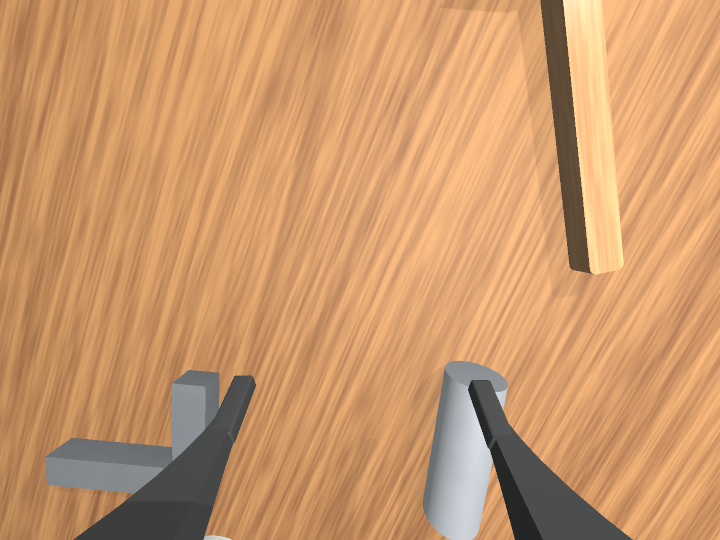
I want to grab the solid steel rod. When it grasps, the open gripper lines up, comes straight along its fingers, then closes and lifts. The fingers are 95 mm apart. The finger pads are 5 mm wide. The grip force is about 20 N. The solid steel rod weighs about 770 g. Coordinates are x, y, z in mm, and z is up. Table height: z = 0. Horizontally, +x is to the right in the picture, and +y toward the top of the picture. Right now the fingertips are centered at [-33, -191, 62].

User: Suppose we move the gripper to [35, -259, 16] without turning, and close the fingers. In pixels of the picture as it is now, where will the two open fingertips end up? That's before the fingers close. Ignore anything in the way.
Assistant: [393, 441] and [541, 444]

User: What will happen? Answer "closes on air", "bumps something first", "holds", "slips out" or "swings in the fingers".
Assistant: holds

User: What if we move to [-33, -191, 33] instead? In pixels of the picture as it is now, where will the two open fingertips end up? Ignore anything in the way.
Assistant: [276, 351] and [448, 354]

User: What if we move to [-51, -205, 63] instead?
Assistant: [218, 409] and [427, 413]

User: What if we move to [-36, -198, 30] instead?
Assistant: [274, 362] and [441, 365]

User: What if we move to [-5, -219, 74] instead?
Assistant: [315, 459] and [544, 465]
